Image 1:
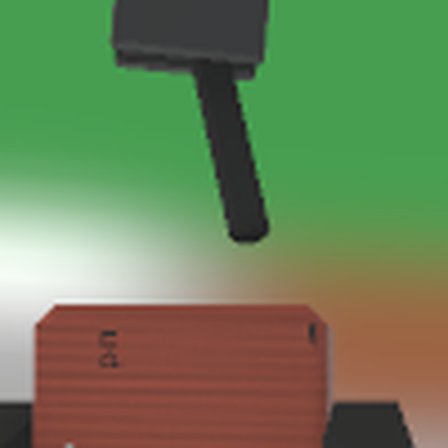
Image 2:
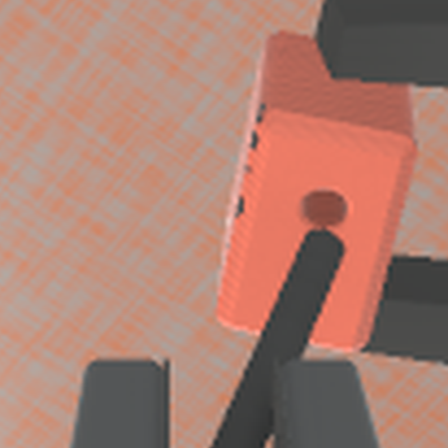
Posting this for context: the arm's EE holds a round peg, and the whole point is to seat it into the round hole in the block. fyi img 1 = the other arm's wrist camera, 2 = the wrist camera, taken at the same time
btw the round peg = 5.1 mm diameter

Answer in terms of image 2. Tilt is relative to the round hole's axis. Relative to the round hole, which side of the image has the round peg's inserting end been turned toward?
Right

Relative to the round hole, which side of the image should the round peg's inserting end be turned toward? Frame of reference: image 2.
Left

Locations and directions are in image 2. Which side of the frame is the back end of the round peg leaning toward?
Left

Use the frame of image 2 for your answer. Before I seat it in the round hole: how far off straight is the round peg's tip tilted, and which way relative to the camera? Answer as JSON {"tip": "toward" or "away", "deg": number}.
{"tip": "toward", "deg": 11}

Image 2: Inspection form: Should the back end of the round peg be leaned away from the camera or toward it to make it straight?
The back end should be leaned 11° toward the camera.

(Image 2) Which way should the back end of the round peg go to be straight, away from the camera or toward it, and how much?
Toward the camera, 11 degrees.

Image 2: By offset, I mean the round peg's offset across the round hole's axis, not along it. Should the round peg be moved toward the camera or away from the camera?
away from the camera

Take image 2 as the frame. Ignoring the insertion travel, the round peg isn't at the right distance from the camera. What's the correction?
Move it farther from the camera.

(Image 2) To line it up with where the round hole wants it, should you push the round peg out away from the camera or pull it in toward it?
Push out
